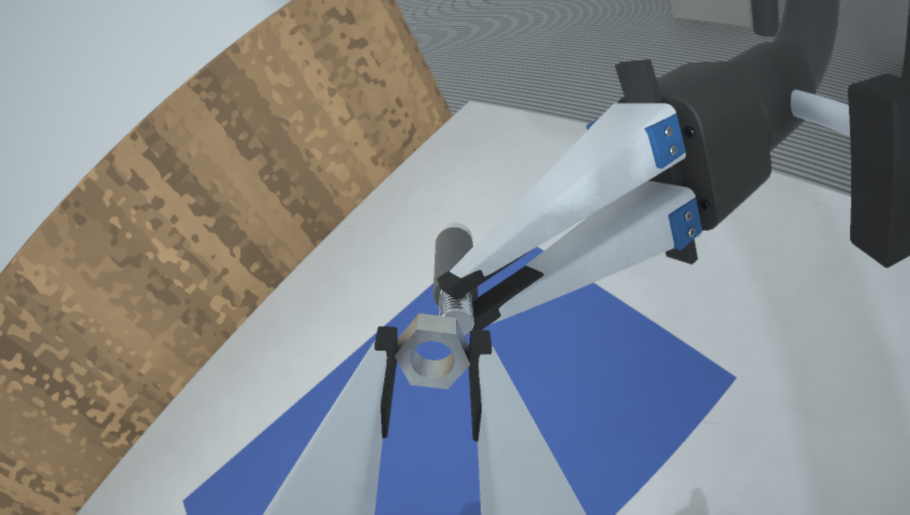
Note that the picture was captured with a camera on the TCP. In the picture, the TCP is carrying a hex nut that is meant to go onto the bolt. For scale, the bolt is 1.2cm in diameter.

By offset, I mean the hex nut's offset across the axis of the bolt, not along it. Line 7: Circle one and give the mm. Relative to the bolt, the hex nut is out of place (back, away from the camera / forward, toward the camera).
Forward, toward the camera, 4 mm
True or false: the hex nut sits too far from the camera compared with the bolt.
False
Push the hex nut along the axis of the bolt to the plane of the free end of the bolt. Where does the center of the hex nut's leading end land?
(434, 314)
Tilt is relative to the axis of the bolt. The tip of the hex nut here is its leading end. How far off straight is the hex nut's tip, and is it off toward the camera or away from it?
5°, away from the camera
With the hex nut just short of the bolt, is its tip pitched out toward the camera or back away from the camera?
Back away from the camera
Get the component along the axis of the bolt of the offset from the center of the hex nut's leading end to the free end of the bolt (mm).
16
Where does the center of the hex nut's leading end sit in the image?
(433, 342)
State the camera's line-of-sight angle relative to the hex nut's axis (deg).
30
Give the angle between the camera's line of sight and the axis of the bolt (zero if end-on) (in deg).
33
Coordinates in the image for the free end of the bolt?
(456, 324)
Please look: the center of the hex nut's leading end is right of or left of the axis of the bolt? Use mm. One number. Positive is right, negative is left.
-7
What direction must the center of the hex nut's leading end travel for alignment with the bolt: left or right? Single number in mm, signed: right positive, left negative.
7
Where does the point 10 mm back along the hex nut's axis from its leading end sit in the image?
(432, 360)
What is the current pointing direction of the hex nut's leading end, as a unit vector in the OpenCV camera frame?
[0.01, -0.36, 0.93]
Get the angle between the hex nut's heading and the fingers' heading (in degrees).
5
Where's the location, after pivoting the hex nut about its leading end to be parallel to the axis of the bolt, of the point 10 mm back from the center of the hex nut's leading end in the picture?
(433, 362)
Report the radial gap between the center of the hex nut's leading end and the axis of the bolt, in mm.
8
